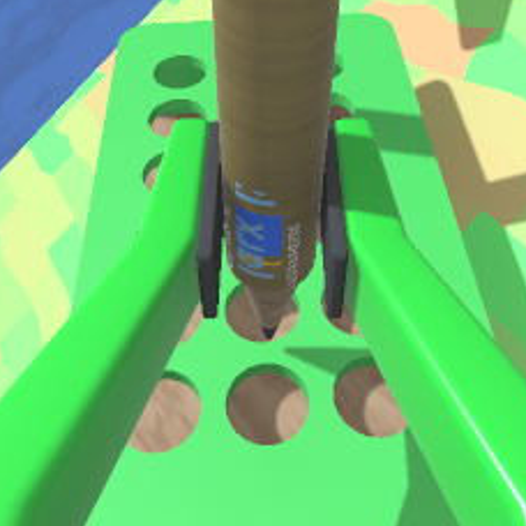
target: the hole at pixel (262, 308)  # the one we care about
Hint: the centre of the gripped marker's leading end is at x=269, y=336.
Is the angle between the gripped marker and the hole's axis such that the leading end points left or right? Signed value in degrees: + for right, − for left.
-2

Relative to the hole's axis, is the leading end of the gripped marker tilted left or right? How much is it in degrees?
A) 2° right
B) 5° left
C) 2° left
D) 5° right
C

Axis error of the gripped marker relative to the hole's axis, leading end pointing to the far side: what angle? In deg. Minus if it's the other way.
1

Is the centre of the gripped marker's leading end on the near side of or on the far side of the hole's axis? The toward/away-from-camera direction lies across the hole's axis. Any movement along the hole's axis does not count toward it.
Near side

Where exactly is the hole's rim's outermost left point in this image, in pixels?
x=224, y=310

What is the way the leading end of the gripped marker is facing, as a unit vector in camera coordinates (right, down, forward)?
[-0.01, 0.72, 0.69]

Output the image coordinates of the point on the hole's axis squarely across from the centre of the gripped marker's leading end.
x=261, y=297

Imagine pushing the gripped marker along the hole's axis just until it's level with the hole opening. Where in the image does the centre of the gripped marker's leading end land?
x=269, y=346

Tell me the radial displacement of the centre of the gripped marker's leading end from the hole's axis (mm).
7 mm
